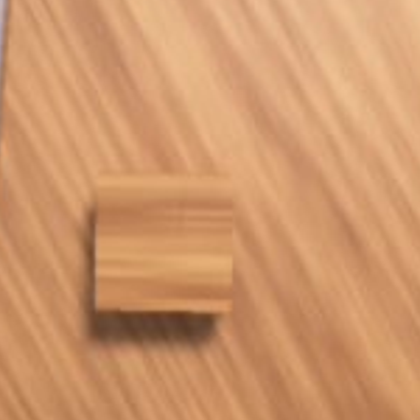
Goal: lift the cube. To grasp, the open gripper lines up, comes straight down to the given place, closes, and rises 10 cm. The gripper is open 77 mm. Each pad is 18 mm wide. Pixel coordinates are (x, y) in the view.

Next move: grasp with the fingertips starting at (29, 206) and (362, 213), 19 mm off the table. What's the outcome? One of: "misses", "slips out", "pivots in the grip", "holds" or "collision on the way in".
holds
